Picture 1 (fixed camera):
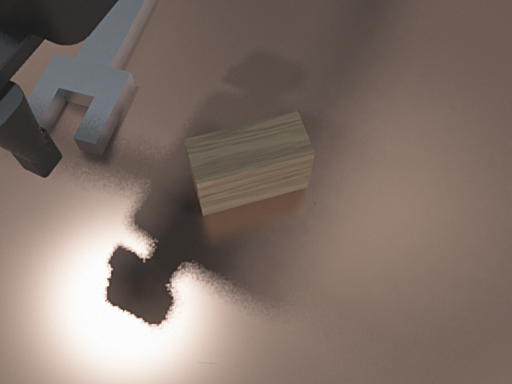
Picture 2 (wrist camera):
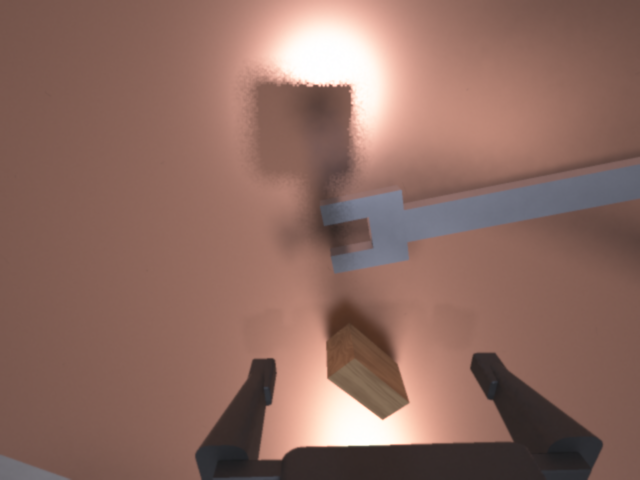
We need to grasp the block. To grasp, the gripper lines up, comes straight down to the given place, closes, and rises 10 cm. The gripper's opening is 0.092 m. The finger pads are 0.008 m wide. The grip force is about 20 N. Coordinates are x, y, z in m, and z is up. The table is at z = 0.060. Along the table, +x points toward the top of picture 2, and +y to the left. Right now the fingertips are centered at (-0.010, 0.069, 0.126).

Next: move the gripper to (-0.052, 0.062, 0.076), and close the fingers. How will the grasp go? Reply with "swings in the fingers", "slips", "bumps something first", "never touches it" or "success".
success

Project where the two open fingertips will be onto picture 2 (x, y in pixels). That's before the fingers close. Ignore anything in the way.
(299, 357) and (436, 353)
